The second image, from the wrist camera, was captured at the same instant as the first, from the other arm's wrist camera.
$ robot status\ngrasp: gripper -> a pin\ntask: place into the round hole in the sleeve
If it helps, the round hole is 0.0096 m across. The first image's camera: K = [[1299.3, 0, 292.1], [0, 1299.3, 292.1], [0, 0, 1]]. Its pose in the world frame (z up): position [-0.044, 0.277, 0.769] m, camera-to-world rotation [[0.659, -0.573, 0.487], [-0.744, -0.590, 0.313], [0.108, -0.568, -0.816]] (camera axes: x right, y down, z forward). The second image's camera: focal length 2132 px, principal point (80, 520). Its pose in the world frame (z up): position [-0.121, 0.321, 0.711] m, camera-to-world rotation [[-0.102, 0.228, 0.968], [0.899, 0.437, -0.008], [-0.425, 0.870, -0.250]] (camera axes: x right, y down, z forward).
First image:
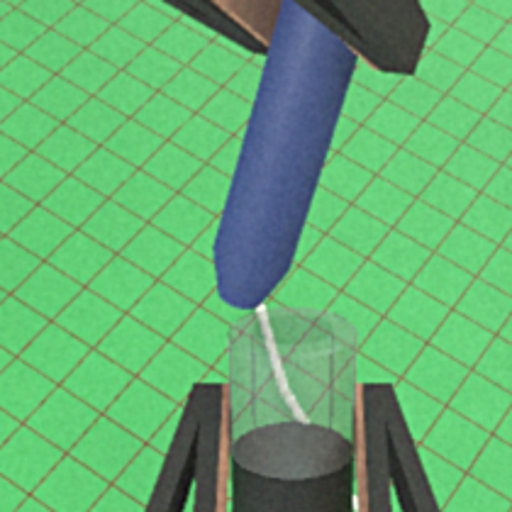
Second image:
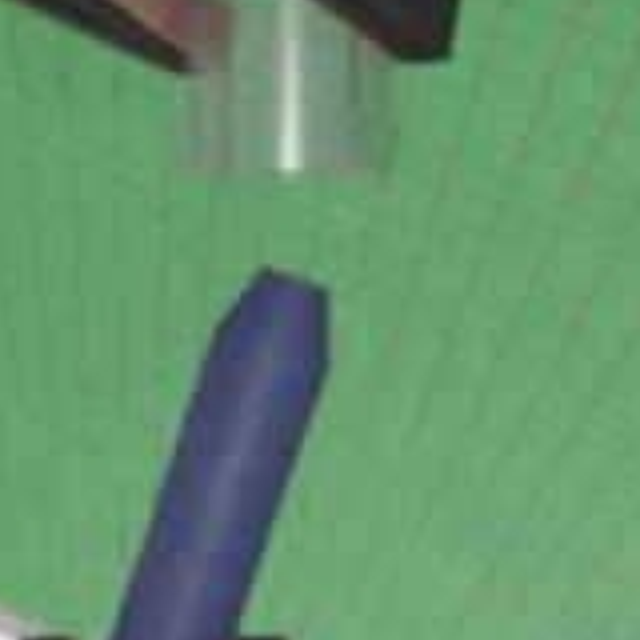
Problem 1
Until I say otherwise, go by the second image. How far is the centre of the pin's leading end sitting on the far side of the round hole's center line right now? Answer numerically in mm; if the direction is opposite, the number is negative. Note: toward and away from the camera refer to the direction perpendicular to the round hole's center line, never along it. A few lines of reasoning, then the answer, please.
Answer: The second image: tip at (295, 277), round hole at (290, 176)
The first image: tip at (239, 296), round hole at (292, 329)
Let g be the gap along the axis, d the offset away from the second image's camera, and s the offset to the right in the second image
s ≈ 0.4 mm
In the second image it looks 7.1 mm out along the axis: 1.0 g + 0.02 d = 7.1
In the first image it looks -5.8 mm across the axis (right is positive): 0.54 d - 0.84 s = -5.8
Solving: g = 7.3 mm, d = -10.1 mm
So: -10.1

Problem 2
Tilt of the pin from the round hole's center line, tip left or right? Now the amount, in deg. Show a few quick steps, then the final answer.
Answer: Tip at (295, 277)
20 mm back along its center line: (206, 539)
If it were straight, that would be at (294, 554)
The difference has a component of 88.2 px left
At about 13.77 px/mm, that's 88.2 / 13.77 = 6.4 mm
Its tail end leans asin(6.4 / 20) = 19° that way, so its tip points right
So: 19° right
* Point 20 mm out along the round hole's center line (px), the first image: (292, 164)
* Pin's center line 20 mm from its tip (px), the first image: (288, 136)
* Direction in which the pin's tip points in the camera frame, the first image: [-0.27, 0.82, 0.50]
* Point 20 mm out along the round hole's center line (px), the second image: (288, 440)
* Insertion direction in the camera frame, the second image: [-0.01, -0.99, -0.14]
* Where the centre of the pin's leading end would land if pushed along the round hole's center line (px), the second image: (296, 174)
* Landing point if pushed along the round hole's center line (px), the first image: (240, 357)
